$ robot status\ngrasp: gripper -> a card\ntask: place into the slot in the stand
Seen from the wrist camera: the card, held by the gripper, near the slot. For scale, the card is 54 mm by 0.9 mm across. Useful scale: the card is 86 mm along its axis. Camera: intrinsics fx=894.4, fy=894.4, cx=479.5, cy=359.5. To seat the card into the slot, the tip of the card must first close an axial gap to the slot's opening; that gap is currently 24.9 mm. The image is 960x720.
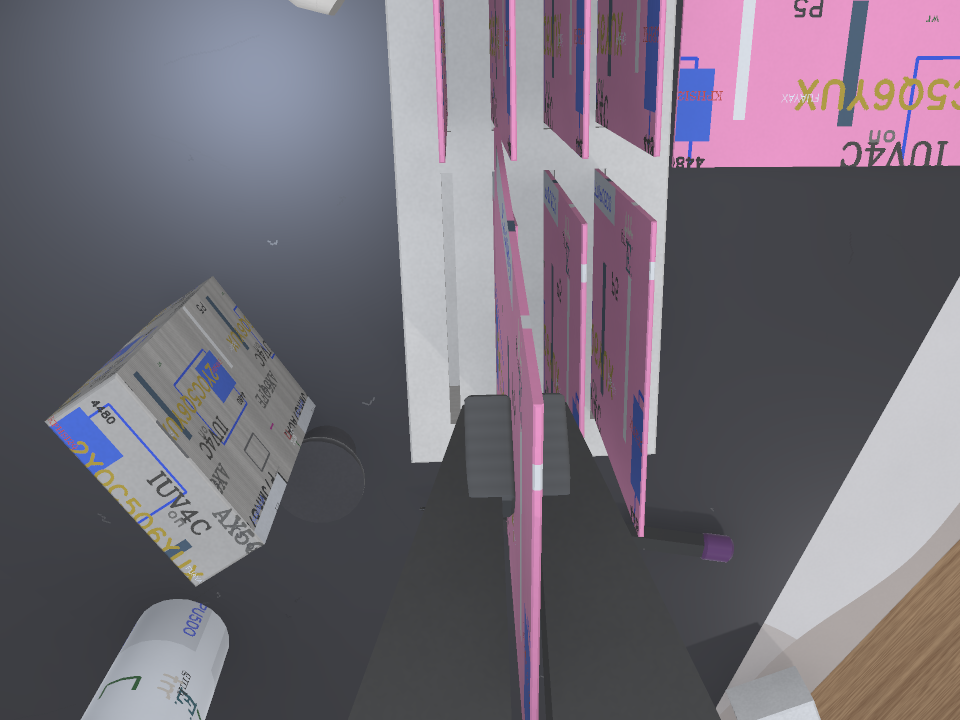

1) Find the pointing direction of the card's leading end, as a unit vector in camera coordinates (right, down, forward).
[-0.03, -0.50, 0.87]
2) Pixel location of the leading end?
(498, 274)
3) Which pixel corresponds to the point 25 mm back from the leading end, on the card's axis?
(504, 340)
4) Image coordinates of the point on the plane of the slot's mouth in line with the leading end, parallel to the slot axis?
(492, 244)
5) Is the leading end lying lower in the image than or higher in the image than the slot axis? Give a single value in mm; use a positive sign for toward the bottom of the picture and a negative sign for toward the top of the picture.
-12.9
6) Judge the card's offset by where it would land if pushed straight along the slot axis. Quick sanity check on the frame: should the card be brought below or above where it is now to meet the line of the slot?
Below
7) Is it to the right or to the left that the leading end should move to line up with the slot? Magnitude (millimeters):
8.6 mm left
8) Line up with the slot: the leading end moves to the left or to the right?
Left
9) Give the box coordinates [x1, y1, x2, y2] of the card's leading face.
[493, 135, 501, 394]
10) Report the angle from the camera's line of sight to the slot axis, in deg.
16
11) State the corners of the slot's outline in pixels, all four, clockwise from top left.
(440, 173), (452, 173), (461, 423), (450, 423)
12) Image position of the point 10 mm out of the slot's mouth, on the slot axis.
(451, 318)
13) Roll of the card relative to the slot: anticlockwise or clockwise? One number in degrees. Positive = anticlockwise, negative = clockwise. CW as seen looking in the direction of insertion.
0
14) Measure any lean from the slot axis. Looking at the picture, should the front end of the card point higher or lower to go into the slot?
lower
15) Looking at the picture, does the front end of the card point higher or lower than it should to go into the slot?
higher
